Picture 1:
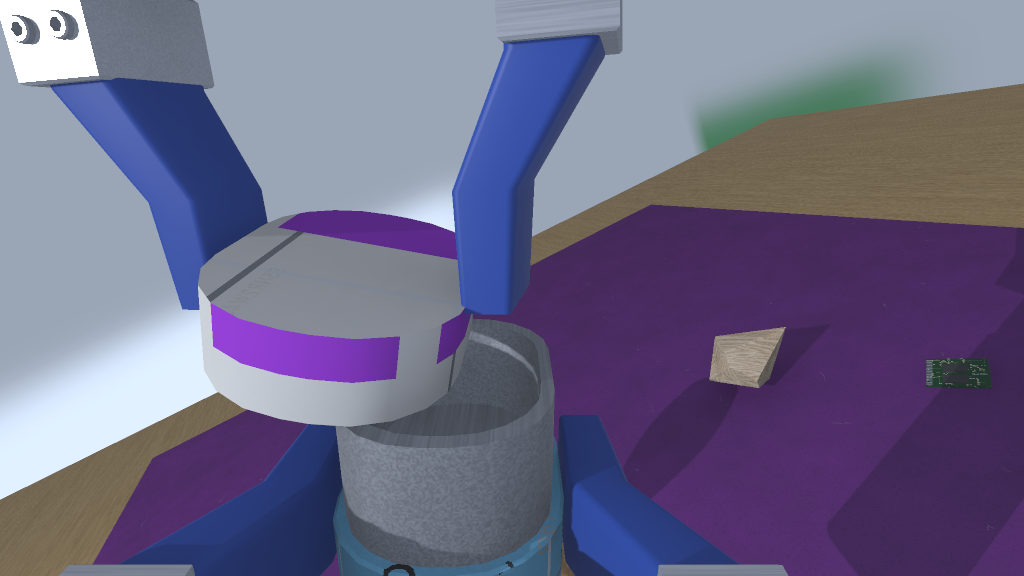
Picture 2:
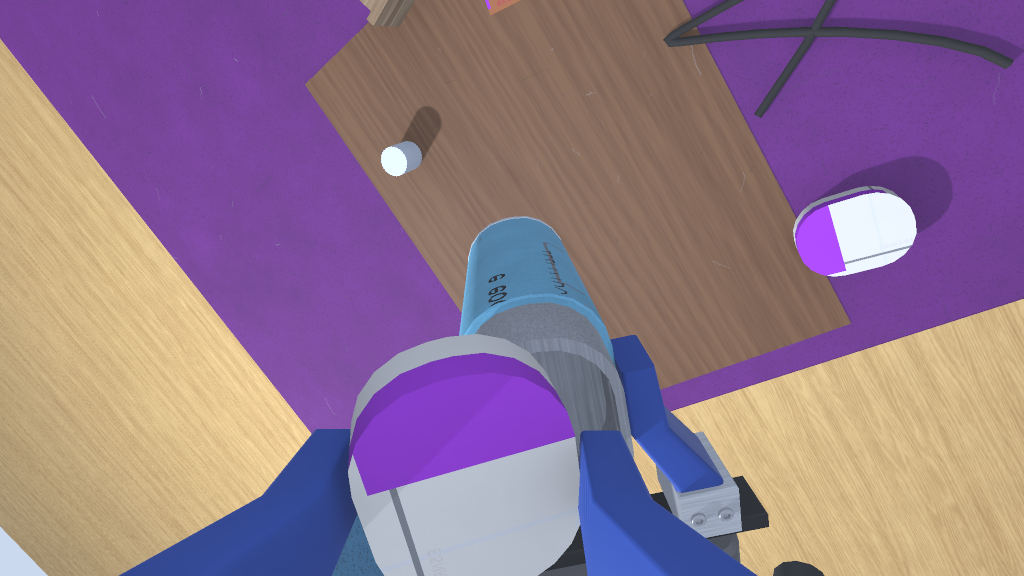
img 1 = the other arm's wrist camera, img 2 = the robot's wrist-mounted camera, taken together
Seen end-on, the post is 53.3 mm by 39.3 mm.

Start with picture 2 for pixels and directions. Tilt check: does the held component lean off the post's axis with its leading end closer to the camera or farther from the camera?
closer

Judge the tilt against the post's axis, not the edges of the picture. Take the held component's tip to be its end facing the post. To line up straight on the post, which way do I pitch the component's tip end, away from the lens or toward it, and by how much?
Away from the lens, 4°

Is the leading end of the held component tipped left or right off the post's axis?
left

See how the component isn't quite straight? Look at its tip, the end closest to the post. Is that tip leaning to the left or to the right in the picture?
Left

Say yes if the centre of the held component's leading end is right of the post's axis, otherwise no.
no

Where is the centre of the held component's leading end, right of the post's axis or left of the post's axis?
left

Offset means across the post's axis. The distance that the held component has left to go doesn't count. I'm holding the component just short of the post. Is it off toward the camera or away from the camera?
It's off toward the camera.

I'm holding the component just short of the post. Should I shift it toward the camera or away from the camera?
I should shift it away from the camera.

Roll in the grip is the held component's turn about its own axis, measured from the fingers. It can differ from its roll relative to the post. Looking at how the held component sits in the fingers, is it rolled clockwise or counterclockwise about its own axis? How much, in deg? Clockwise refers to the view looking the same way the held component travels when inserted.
counterclockwise, 8°

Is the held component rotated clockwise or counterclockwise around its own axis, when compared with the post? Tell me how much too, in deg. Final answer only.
clockwise, 3°

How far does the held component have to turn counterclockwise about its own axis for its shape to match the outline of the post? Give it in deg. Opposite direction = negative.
3

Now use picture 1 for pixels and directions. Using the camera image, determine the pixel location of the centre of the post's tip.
[451, 367]

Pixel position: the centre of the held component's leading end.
[355, 331]

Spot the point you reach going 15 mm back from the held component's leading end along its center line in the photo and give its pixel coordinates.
[359, 264]

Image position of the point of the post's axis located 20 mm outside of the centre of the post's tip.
[447, 270]

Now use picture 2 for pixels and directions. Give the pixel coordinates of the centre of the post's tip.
[549, 437]

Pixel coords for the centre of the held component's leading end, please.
[463, 448]

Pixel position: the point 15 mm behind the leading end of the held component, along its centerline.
[474, 494]

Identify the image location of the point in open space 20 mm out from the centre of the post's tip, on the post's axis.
[560, 494]

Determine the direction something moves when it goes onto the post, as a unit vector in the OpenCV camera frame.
[-0.04, -0.33, 0.94]

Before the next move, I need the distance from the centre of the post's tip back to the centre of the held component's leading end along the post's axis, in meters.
0.005 m

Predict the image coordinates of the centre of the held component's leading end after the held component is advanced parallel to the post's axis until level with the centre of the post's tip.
[464, 434]

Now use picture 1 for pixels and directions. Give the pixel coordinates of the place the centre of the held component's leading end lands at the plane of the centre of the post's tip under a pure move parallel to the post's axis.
[357, 355]

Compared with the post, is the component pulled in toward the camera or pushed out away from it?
Pushed out

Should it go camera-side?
Yes.
